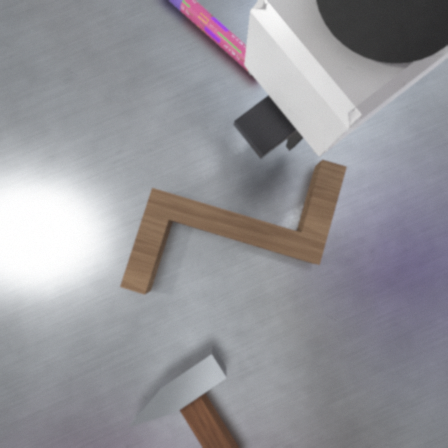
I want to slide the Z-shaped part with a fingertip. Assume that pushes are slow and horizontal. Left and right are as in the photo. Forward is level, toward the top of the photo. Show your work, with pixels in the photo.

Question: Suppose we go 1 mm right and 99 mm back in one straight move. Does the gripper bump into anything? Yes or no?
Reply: Path of the gripper's tip: (289, 147) to (293, 255)
Height above the table: 15 mm to 15 mm
After 73 mm, a finger hits the Z-shaped part at (293, 230).
Answer: Yes
